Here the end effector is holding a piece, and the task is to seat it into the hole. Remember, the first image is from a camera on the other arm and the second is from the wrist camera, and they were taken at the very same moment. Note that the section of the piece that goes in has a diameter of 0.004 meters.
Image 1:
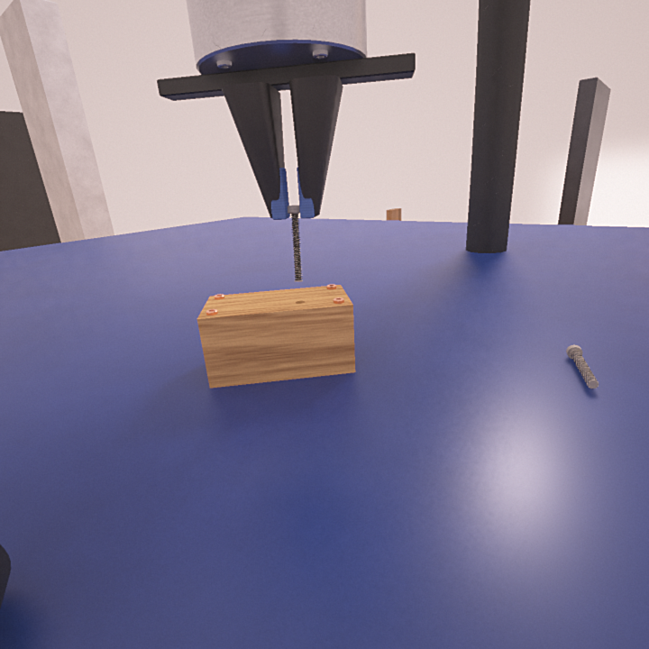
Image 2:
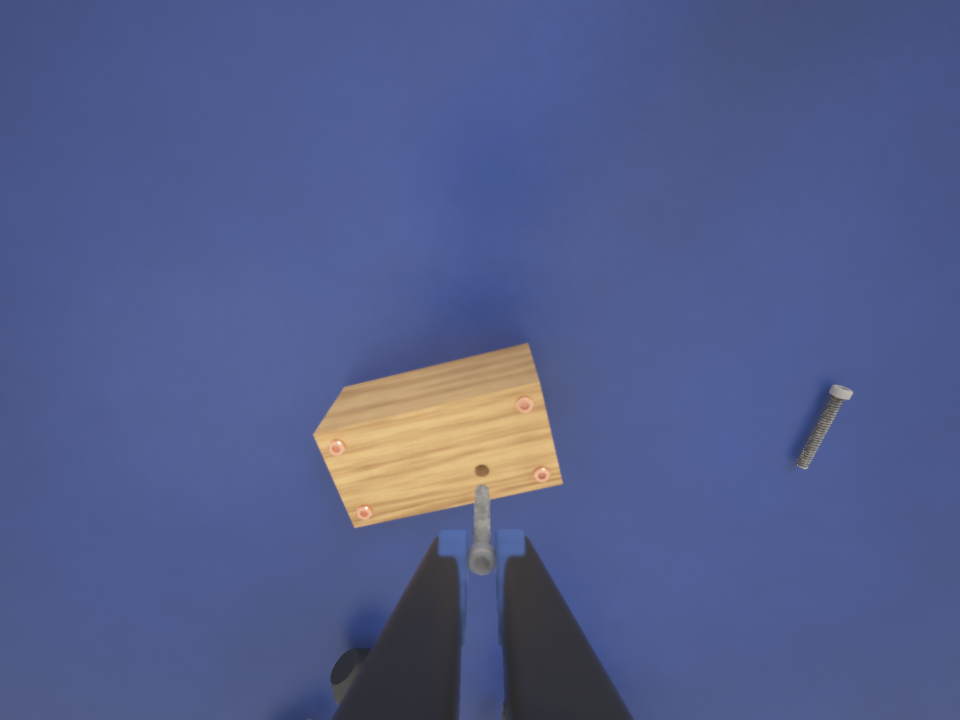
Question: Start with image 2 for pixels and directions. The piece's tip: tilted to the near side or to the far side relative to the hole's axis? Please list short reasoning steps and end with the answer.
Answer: Tip at [482, 490]
30 mm back along its center line: [481, 555]
If it were straight, that would be at [482, 574]
The difference has a component of 18.0 px to the near side
At about 3.54 px/mm, that's 18.0 / 3.54 = 5.1 mm
Its back end leans asin(5.1 / 30) = 10° that way, so its tip points to the far side
=> far side
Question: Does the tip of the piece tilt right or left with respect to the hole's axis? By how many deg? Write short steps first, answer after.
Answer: Tip at [482, 490]
30 mm back along its center line: [481, 555]
If it were straight, that would be at [482, 574]
The difference has a component of 1.1 px left
At about 4.59 px/mm, that's 1.1 / 4.59 = 0.2 mm
Its back end leans asin(0.2 / 30) = 0° that way
=> 0°
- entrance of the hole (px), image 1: [300, 302]
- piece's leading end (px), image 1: [298, 281]
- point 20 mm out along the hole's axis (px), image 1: [296, 258]
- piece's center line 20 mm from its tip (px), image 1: [296, 235]
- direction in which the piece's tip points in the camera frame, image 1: [0.04, 0.98, 0.19]
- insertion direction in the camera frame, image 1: [0.06, 0.93, 0.35]
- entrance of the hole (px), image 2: [481, 470]
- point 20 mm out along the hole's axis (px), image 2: [482, 515]
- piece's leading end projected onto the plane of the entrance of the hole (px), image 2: [482, 470]
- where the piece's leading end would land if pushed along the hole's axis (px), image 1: [300, 302]
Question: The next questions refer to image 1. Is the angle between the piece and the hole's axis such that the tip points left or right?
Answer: left
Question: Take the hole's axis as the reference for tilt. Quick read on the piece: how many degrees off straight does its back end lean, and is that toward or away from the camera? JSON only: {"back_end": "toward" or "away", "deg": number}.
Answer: {"back_end": "away", "deg": 10}
